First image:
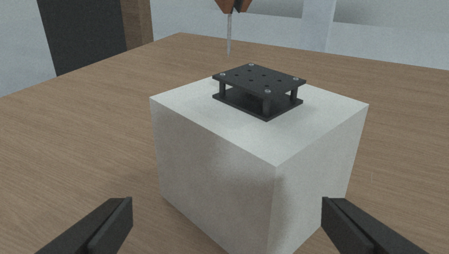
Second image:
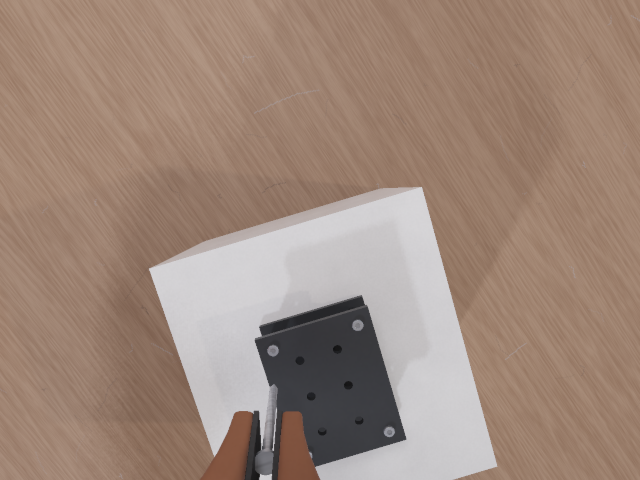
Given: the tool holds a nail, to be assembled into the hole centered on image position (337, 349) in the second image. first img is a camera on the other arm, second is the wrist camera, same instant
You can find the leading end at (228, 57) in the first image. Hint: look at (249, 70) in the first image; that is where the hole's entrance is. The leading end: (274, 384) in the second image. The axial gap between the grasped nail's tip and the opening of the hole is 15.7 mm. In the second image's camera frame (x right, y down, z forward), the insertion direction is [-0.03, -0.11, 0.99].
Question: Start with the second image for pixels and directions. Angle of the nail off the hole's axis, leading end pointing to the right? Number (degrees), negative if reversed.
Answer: -2
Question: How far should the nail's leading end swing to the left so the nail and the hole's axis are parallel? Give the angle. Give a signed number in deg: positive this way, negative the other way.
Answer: -2
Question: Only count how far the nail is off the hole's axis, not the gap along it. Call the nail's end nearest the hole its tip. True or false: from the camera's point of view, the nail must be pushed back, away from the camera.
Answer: False
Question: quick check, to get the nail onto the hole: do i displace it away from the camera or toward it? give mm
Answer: toward the camera, 6.3 mm
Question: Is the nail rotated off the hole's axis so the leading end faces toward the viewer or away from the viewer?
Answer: Away
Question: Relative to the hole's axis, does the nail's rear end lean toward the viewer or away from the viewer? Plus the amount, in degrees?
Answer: 2° toward
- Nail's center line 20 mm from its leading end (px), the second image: (271, 411)
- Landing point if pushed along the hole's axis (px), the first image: (228, 77)
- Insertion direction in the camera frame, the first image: [0.00, 0.87, 0.50]
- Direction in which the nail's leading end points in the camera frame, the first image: [-0.02, 0.89, 0.46]
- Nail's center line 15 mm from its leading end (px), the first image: (229, 35)
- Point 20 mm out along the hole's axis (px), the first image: (250, 45)
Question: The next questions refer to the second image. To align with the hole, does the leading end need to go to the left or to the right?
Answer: Right
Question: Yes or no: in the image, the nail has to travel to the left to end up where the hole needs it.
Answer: No
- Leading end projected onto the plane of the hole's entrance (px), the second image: (277, 366)
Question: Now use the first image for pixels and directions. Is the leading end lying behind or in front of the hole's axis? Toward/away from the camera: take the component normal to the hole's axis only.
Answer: In front
